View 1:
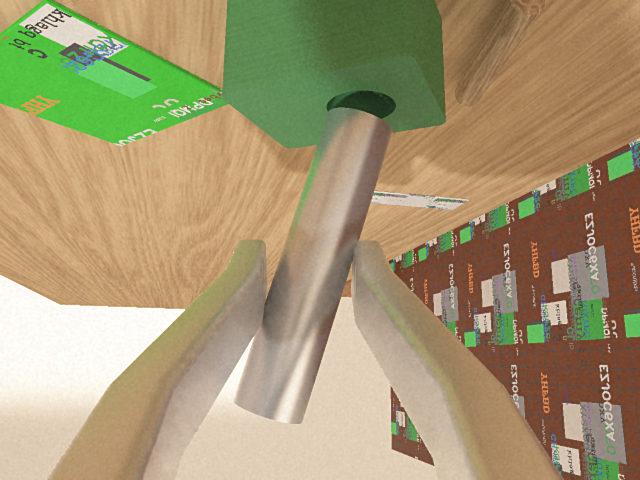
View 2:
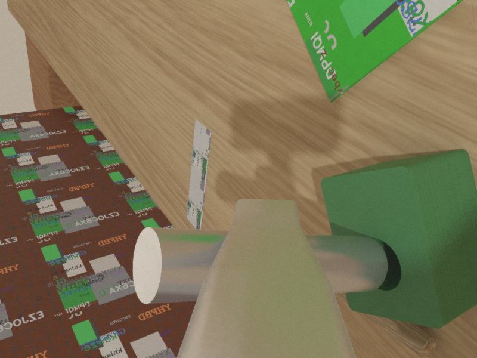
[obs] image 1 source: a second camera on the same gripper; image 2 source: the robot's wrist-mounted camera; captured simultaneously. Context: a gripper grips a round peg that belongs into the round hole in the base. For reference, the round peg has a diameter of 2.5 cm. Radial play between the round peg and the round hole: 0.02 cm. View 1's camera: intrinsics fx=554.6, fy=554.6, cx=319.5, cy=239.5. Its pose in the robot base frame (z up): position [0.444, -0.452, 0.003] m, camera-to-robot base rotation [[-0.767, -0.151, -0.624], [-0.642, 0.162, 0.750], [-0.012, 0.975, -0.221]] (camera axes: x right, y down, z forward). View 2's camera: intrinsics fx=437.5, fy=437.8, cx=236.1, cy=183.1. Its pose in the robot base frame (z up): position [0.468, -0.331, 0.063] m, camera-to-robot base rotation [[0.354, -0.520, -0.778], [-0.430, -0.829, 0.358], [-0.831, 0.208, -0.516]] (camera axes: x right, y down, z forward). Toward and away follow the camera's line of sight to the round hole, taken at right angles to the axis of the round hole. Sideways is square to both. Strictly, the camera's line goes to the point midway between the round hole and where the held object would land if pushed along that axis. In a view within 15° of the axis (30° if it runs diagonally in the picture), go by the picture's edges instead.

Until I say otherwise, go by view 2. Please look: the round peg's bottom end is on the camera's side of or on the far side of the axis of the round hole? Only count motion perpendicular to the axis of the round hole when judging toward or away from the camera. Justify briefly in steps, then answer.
View 2: tip at [365, 263], round hole at [378, 264]
View 1: tip at [359, 123], round hole at [361, 107]
Let g be the gap along the axis, d the offset away from view 2's camera, and s the offset downward in view 2
s ≈ -2.5 mm
In view 2 it looks 5.1 mm out along the axis: 0.71 g + 0.7 d + 0.01 s = 5.1
In view 1 it looks -0.5 mm across the axis (right is positive): 0.65 d + 0.76 s = -0.5
Solving: g = 5.1 mm, d = 2.2 mm
Final answer: far side

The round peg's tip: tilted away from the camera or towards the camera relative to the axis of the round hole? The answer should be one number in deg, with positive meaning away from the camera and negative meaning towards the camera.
9

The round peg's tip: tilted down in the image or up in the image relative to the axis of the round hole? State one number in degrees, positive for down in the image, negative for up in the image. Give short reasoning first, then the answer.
Tip at [365, 263]
50 mm back along its center line: [281, 264]
If it were straight, that would be at [281, 300]
The difference has a component of 33.0 px up in the image
At about 2.54 px/mm, that's 33.0 / 2.54 = 13.0 mm
Its tail end leans asin(13.0 / 50) = 15° that way, so its tip points down in the image
Final answer: 15

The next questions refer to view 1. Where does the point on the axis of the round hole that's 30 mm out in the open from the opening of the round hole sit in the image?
[361, 185]

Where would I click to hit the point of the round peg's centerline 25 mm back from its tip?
[339, 186]

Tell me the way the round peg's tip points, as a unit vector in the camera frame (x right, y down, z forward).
[0.30, -0.94, 0.14]

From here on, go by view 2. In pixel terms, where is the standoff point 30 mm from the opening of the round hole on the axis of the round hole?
[331, 285]

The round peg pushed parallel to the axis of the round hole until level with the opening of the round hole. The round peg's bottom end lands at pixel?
[372, 260]

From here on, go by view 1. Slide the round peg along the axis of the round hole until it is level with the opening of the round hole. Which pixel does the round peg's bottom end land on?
[359, 111]

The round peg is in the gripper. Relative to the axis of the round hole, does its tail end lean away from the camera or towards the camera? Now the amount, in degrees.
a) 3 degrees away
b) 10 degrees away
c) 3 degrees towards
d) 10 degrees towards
a
